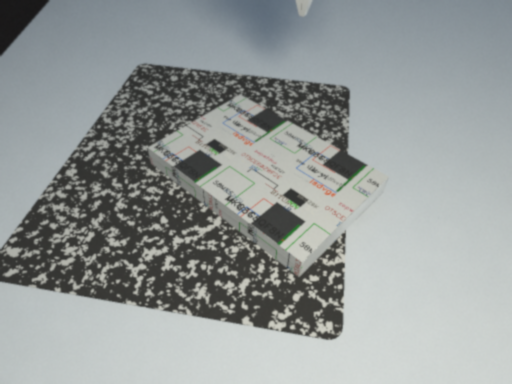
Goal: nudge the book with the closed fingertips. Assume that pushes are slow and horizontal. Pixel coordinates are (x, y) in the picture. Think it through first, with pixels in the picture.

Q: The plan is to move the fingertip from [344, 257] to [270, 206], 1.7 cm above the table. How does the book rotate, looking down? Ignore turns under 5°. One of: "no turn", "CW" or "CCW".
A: Center of mass: [264, 169]
Looking along the push, its line passes 3.6 cm left of the center of mass.
Pushing on the left turns it clockwise.
Answer: CW
